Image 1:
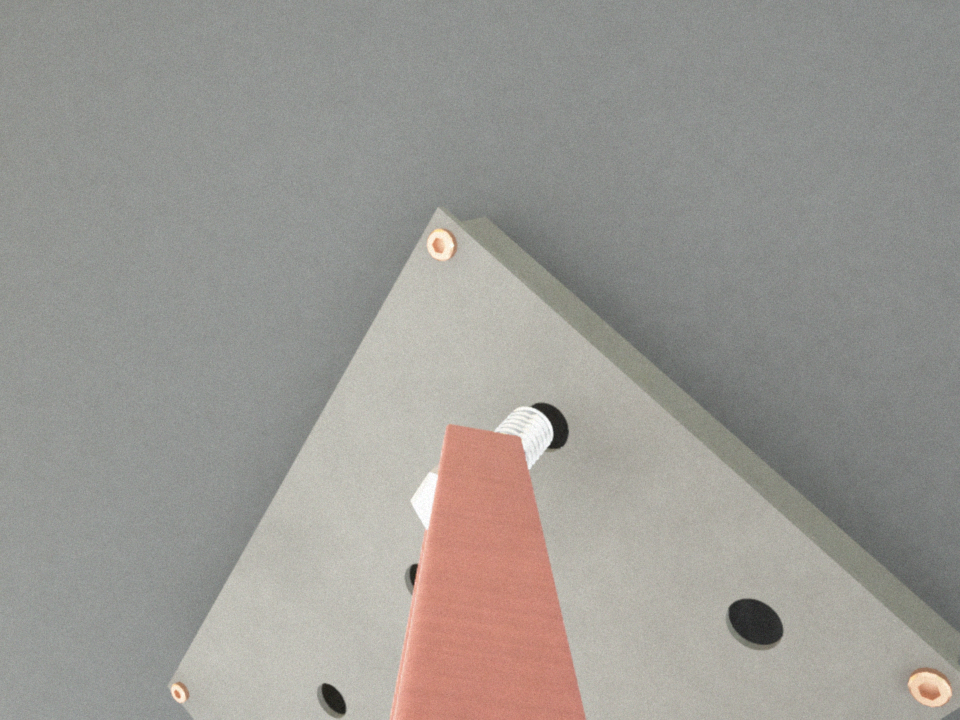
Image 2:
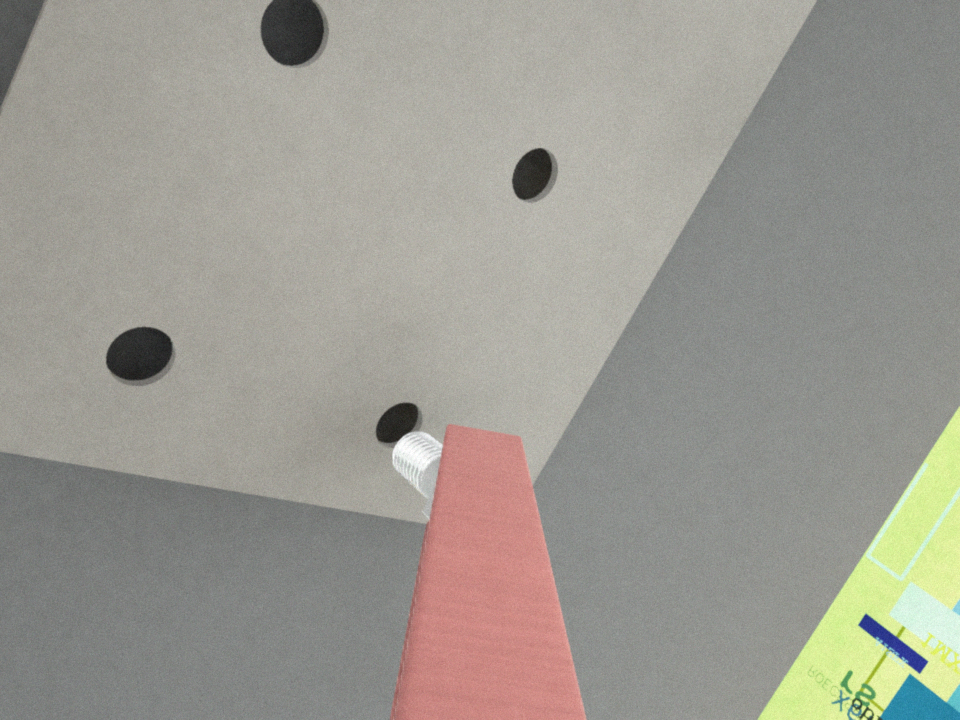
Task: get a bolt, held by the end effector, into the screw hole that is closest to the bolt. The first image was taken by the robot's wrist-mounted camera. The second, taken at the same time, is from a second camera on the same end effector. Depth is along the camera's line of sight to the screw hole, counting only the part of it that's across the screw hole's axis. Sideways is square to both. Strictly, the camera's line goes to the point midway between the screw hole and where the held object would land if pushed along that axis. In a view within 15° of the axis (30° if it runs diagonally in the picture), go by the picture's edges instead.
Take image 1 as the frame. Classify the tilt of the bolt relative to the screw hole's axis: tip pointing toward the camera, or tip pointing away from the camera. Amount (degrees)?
Toward, 7°
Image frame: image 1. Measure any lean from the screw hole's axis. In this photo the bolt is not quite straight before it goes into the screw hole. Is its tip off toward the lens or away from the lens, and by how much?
Toward the lens, 7°
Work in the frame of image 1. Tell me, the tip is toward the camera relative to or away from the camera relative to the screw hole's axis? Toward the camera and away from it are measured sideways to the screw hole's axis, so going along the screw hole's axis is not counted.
Toward
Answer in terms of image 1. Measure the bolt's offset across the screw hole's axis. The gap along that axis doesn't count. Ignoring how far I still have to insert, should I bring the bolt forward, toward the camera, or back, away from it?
I should bring it back.
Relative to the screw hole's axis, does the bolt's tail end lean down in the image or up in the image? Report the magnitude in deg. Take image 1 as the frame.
Down, 10°
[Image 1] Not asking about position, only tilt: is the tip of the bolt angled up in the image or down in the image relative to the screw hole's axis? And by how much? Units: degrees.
Up, 10°
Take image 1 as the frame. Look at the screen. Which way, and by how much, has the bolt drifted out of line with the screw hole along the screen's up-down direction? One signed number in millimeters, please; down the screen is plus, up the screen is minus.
-2 mm
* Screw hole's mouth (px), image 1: (545, 427)
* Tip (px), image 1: (531, 427)
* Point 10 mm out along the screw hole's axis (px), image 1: (521, 443)
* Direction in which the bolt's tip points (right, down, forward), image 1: [0.49, -0.45, 0.75]
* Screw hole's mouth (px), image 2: (399, 425)
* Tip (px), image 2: (413, 453)
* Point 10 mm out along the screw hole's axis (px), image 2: (422, 450)
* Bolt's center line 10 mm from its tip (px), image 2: (435, 471)
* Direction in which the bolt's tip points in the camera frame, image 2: [-0.49, -0.26, 0.83]
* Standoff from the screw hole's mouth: 7 mm
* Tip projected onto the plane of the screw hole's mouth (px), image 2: (397, 436)
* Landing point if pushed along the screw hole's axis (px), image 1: (547, 416)
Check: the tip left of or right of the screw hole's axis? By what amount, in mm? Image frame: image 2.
Left, 2 mm
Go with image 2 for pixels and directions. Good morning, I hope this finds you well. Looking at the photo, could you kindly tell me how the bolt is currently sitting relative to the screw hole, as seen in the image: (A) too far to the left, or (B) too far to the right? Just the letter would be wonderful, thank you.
A
